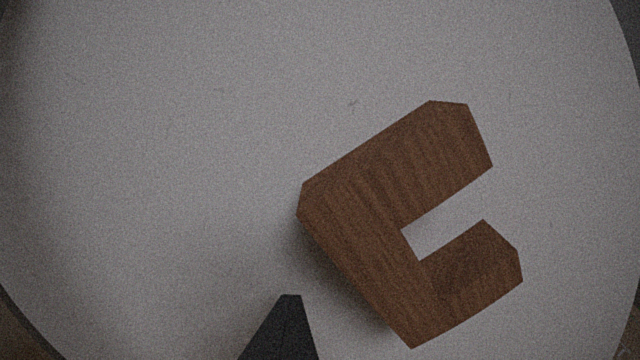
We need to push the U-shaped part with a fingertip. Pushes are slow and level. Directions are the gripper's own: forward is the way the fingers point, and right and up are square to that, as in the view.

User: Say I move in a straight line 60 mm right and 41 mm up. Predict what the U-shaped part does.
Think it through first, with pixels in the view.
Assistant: The push goes from (292, 300) to (453, 207).
In the view, it goes mostly right.
The center of mass is at (416, 245).
The push's line passes above the center of mass.
Pushing right, above the center of mass, turns it clockwise.
Answer: It slides, and turns clockwise by about 35° (seen from above).
